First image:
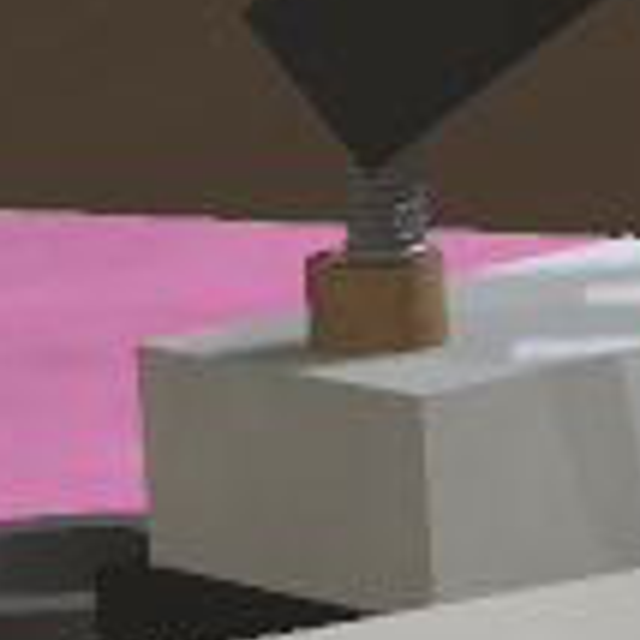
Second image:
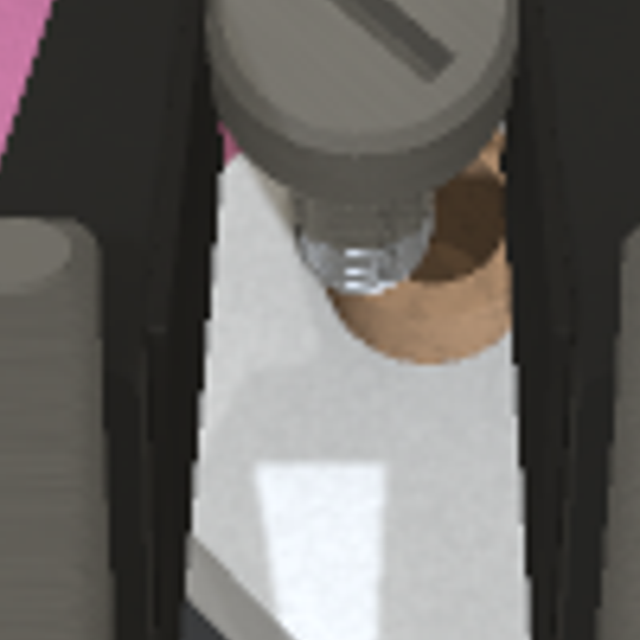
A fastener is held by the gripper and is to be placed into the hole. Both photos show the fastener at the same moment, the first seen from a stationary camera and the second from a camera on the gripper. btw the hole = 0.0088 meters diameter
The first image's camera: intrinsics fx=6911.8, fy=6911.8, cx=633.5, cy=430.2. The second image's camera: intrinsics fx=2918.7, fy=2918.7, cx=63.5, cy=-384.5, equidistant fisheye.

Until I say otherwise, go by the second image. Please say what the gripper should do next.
Move the fastener 4.1 mm right and 1.8 mm away from the camera. Then push it straight in.
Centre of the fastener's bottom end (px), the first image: (387, 251)
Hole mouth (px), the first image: (373, 256)
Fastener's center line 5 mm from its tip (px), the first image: (384, 198)
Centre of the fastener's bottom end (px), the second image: (361, 231)
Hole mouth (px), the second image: (433, 213)
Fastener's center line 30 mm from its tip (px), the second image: (362, 3)
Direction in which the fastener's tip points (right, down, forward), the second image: [0.09, 0.55, 0.83]
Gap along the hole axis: 1.1 mm
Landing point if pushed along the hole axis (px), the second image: (361, 239)
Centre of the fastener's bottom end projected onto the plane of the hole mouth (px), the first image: (388, 264)
